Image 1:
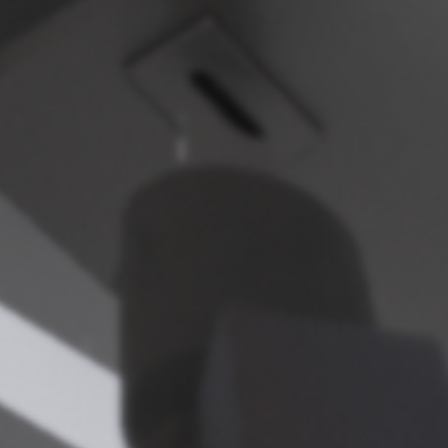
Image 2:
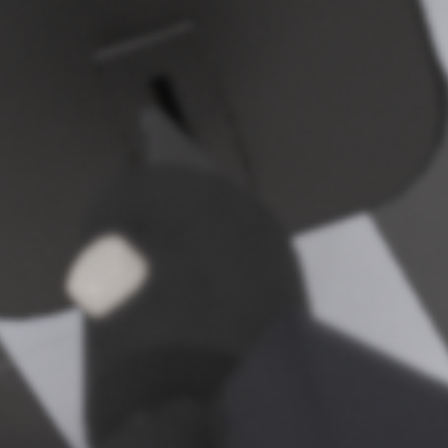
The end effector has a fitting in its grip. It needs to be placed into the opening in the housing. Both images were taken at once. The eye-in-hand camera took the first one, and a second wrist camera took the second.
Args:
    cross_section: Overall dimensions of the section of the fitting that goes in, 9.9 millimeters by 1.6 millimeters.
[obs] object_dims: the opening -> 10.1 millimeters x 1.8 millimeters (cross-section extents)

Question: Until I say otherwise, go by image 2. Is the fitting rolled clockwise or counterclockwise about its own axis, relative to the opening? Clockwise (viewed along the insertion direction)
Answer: counterclockwise
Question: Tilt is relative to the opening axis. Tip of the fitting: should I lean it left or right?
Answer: Left.
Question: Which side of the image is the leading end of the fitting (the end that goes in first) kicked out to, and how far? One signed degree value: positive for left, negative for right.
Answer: -5°
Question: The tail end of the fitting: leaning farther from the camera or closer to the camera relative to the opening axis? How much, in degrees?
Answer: 7 deg farther
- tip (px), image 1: [227, 134]
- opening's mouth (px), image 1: [225, 109]
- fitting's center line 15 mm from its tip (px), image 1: [239, 234]
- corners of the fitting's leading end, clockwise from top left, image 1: [187, 107], [275, 149], [266, 161], [179, 120]
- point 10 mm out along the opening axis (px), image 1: [230, 183]
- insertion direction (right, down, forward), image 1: [0.06, -0.52, 0.85]
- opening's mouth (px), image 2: [176, 125]
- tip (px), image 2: [180, 141]
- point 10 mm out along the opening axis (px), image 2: [190, 173]
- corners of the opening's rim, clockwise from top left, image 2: [150, 83], [168, 76], [201, 167], [183, 173]
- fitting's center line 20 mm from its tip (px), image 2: [196, 279]
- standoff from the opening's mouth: 3.5 mm
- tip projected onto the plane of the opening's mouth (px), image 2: [175, 125]
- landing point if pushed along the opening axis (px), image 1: [225, 109]
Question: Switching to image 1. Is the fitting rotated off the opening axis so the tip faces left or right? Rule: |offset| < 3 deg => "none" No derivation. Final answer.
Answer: none
